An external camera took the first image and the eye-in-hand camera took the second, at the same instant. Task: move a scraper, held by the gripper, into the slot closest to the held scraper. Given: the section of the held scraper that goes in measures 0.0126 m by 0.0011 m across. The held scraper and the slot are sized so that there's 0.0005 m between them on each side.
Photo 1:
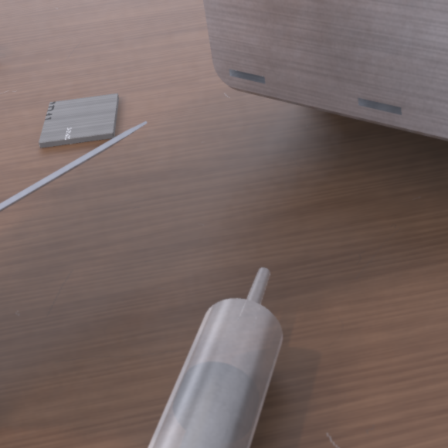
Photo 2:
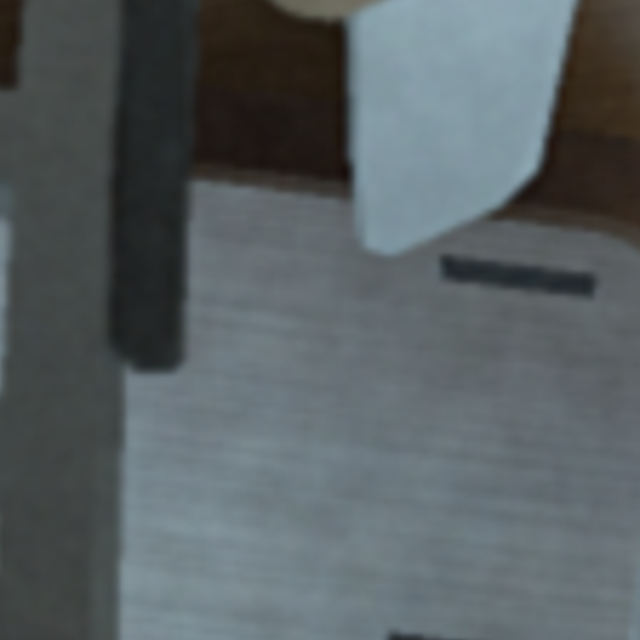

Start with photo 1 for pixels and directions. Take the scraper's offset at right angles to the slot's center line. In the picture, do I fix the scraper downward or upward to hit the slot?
Fix it downward in the picture.
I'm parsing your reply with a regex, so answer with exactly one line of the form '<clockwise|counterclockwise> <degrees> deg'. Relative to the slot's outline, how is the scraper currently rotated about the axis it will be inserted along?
counterclockwise 33 deg
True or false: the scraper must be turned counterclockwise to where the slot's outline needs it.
False
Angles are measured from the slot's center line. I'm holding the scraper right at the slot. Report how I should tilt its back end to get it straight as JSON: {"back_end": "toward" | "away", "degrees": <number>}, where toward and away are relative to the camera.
{"back_end": "toward", "degrees": 3}
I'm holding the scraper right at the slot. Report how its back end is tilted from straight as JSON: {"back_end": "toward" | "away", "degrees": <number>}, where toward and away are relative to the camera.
{"back_end": "away", "degrees": 3}
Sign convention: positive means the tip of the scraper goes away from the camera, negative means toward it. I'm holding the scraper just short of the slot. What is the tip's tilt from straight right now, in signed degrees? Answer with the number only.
-3
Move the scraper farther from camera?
Yes
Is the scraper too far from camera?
No
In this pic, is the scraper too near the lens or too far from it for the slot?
Too near
